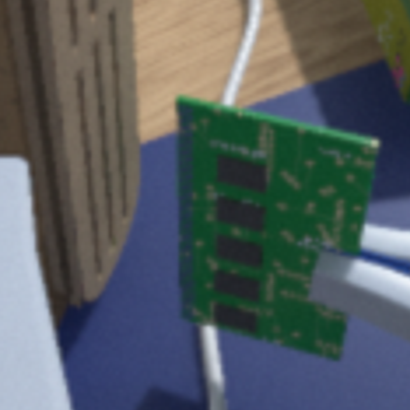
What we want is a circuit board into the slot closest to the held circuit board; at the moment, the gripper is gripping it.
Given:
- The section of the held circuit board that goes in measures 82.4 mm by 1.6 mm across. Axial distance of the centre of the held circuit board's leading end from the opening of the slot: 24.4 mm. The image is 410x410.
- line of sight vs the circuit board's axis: 77°
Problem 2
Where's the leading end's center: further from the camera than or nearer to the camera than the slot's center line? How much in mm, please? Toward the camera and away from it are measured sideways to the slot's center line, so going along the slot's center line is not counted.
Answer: Can't tell exactly from this view: somewhere between 3 mm nearer and 11 mm further. A closer look or another angle would help.
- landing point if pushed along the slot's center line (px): (87, 193)
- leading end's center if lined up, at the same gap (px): (182, 210)
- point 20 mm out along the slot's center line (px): (165, 206)
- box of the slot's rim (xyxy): [76, 70, 101, 280]
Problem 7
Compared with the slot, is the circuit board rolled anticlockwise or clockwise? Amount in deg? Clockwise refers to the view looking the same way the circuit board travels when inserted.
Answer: clockwise, 4°
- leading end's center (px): (179, 218)
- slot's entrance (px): (90, 186)
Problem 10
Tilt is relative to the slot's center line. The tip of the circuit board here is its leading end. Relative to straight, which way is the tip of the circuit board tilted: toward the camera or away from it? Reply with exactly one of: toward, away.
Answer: away
